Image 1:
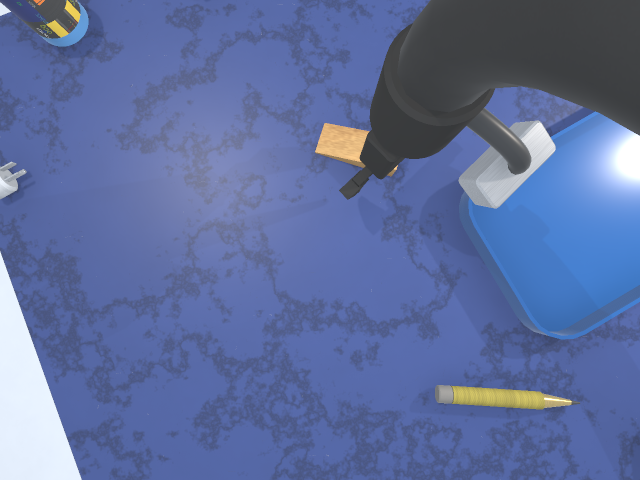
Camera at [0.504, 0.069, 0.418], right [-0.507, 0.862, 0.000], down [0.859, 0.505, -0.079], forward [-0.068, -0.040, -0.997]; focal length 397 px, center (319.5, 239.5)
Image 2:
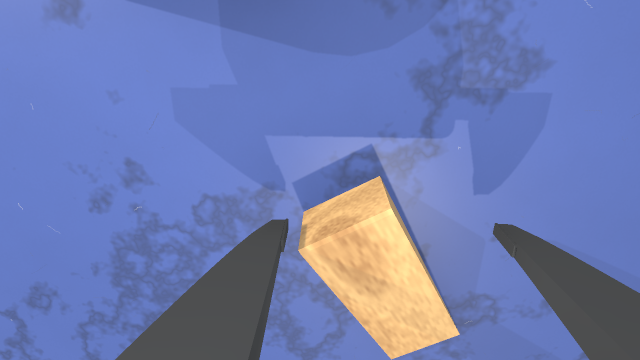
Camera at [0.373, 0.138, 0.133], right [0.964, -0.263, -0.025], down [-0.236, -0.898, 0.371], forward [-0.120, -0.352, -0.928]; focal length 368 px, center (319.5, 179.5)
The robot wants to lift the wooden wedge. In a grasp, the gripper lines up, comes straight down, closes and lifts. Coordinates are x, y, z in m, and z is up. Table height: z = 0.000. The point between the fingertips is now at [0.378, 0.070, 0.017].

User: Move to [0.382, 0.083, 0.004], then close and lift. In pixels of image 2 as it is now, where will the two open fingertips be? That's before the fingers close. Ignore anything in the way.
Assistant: [294, 177] and [490, 180]

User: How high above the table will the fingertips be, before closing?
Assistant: 0.004 m

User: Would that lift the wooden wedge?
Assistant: No

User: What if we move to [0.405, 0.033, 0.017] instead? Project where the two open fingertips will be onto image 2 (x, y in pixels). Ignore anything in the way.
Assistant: [383, 290] and [575, 295]

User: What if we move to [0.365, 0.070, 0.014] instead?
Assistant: [256, 228] and [455, 232]

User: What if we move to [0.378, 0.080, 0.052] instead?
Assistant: [264, 258] and [546, 264]

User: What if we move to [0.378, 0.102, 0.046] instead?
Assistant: [240, 173] and [529, 179]
